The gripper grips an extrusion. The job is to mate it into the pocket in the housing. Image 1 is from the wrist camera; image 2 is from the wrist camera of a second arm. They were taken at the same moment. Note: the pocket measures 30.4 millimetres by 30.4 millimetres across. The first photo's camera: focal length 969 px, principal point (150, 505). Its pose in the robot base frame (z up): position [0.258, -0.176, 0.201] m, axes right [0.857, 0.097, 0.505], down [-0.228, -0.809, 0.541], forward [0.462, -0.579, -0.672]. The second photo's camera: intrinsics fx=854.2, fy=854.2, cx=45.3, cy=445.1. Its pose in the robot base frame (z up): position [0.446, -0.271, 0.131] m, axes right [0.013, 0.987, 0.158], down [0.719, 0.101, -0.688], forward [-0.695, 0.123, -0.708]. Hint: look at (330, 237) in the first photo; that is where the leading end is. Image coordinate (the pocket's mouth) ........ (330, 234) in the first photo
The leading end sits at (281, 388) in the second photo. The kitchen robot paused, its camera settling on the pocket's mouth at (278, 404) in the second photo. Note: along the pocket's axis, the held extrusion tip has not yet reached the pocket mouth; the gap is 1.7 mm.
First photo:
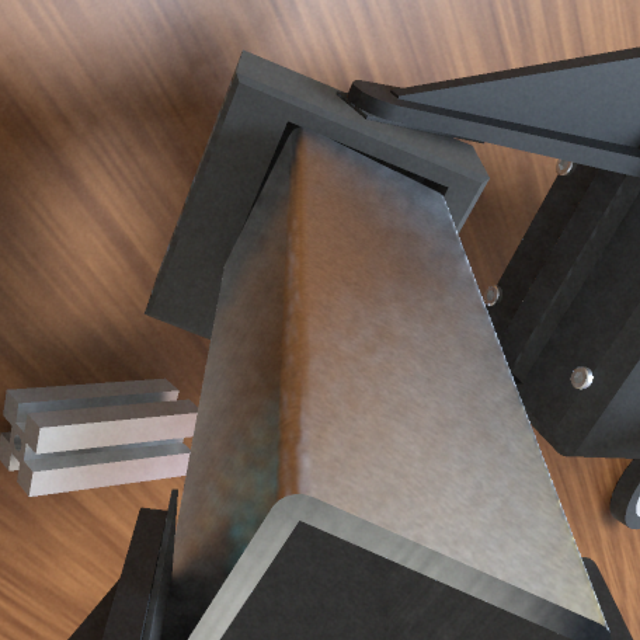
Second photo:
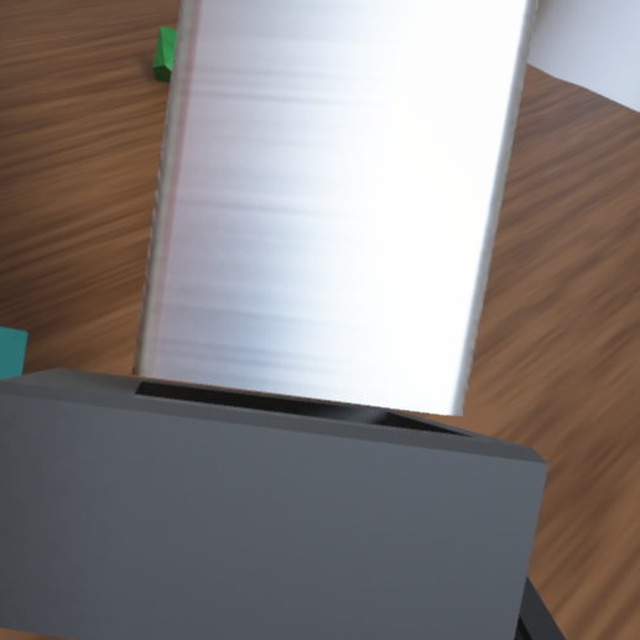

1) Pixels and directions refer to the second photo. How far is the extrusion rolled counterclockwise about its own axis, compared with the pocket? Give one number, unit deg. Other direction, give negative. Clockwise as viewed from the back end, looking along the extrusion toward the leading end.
-4

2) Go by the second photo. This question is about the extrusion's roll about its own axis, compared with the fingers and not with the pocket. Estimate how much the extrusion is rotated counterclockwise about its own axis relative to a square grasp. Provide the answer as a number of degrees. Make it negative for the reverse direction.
-21
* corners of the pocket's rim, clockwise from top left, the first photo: (287, 121), (448, 187), (368, 335), (221, 277)
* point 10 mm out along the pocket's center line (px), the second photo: (292, 311)
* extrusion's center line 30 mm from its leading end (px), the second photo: (325, 100)
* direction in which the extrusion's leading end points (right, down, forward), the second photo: [-0.12, 0.98, 0.13]
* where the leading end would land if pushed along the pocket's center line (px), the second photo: (278, 404)
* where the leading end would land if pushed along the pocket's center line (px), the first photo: (330, 234)
